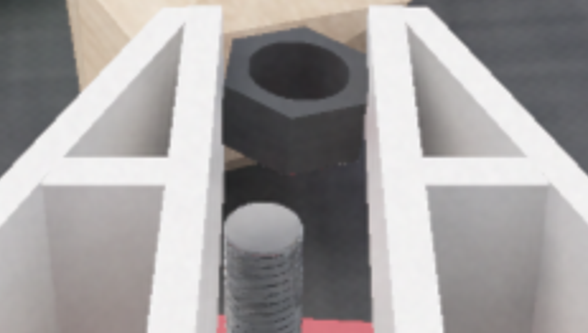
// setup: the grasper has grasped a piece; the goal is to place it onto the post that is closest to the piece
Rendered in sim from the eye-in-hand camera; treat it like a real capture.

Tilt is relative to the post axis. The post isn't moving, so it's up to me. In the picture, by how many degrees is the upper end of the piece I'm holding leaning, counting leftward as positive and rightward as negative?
-5°
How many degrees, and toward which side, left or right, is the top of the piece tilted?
5 degrees, right
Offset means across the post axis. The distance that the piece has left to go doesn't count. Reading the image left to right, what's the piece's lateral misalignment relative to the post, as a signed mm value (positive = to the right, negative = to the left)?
+2.0 mm
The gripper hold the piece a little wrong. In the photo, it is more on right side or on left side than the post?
Right side
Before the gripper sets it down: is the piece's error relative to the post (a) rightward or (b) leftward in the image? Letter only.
a
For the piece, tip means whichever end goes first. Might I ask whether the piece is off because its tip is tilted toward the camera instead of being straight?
Yes
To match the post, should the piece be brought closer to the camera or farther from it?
Farther
